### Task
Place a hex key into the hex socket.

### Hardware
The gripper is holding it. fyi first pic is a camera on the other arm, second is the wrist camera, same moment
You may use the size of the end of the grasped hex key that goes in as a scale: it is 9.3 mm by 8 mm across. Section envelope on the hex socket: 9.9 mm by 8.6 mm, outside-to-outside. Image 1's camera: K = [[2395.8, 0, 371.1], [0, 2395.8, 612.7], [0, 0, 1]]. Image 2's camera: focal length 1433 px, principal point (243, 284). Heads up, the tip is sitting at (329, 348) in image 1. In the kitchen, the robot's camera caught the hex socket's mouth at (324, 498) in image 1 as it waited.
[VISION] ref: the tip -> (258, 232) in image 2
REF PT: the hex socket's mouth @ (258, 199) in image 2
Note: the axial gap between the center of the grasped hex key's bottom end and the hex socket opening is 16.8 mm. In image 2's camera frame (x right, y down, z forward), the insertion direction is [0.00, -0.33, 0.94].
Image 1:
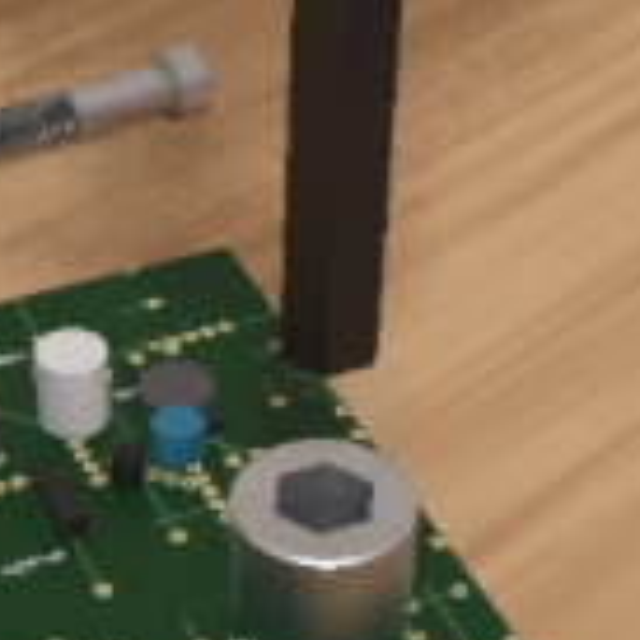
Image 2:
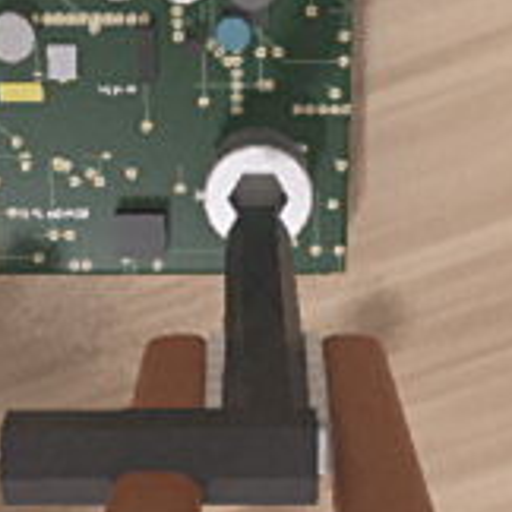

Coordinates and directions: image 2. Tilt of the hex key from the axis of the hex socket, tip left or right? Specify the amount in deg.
0°
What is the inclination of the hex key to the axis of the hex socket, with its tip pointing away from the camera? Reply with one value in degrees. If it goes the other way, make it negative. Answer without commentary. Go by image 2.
0
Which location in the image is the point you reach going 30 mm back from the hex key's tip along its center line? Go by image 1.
(346, 30)
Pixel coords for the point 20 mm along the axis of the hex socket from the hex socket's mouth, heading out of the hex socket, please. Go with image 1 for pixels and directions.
(332, 317)
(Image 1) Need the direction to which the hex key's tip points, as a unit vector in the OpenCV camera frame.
[-0.05, 0.71, 0.70]
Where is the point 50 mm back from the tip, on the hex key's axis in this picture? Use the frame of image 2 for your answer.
(264, 367)
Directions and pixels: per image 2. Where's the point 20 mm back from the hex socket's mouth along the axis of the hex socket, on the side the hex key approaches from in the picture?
(259, 238)
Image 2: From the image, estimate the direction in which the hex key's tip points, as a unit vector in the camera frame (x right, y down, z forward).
[0.00, -0.33, 0.94]
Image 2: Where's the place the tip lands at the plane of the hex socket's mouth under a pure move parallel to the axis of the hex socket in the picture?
(256, 199)
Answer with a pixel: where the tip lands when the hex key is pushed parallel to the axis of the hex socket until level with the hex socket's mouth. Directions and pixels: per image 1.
(322, 499)
